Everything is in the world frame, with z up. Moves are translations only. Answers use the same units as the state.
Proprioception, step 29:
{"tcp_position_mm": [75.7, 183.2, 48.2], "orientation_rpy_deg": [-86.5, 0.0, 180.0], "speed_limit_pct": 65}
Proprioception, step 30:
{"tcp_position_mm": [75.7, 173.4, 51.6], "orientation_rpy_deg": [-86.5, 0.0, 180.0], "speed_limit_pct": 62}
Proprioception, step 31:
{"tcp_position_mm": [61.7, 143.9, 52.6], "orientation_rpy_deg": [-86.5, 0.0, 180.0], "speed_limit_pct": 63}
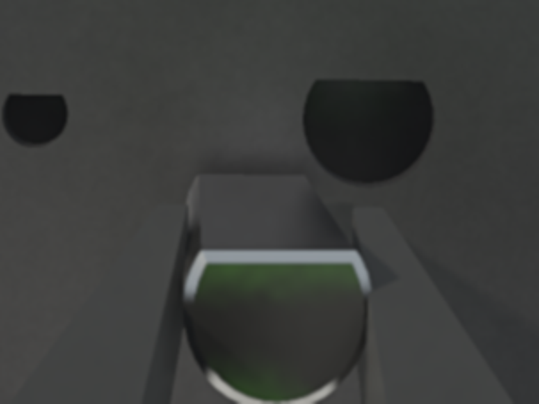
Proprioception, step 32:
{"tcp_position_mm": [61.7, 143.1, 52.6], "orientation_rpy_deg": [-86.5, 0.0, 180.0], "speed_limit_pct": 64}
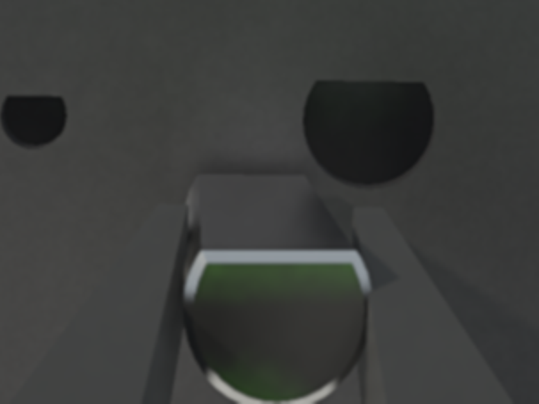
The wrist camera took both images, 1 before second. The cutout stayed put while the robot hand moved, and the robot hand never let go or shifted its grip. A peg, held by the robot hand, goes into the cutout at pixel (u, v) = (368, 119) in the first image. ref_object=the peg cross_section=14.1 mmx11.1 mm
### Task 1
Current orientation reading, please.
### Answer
[-86.5, 0.0, 180.0]
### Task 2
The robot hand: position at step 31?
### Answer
[61.7, 143.9, 52.6]
